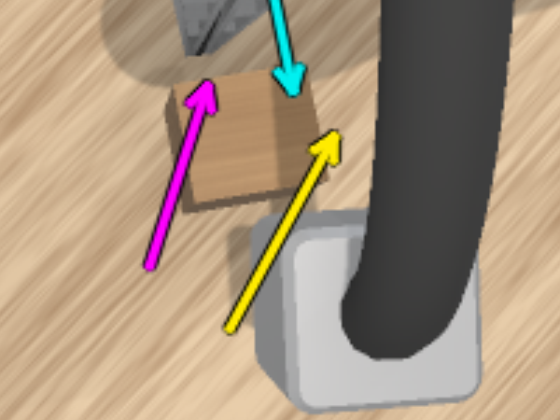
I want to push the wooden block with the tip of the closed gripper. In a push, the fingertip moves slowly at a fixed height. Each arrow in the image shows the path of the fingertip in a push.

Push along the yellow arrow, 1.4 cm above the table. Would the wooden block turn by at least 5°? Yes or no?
Yes

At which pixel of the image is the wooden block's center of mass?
(240, 142)

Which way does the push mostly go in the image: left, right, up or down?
up

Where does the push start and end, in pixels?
From (229, 329) to (334, 136)
